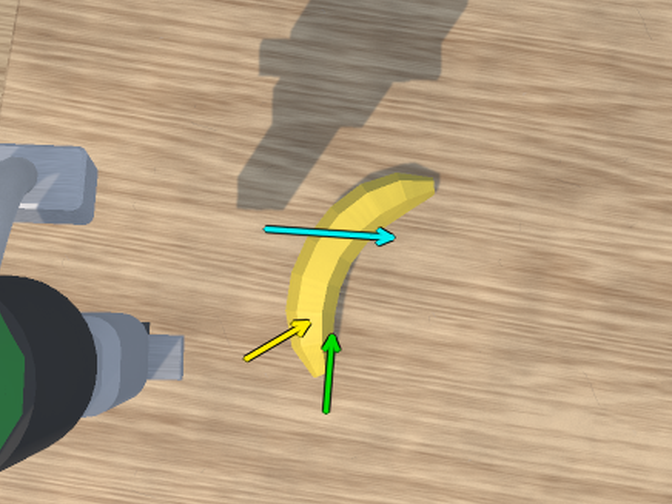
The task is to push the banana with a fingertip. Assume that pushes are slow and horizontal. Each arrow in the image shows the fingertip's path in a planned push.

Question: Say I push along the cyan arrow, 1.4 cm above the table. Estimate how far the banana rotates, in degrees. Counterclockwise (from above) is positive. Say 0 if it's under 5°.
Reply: -40

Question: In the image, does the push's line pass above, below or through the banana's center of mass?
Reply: Above it

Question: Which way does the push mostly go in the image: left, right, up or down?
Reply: right

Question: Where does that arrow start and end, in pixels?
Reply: From (266, 229) to (391, 237)
